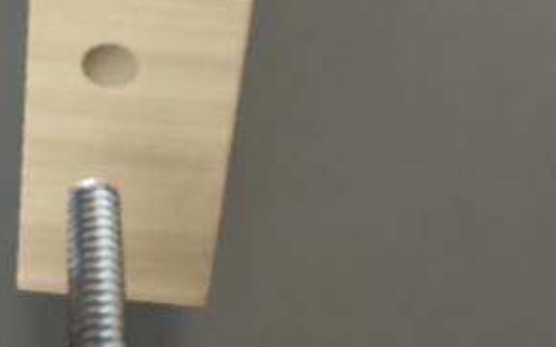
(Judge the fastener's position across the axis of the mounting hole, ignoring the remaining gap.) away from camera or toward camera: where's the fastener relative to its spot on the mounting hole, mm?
toward camera, 1 mm

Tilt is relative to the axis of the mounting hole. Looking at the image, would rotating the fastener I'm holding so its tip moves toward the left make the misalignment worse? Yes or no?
Yes

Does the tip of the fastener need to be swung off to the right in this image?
Yes.

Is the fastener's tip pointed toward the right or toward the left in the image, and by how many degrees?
Toward the left, 5.5°
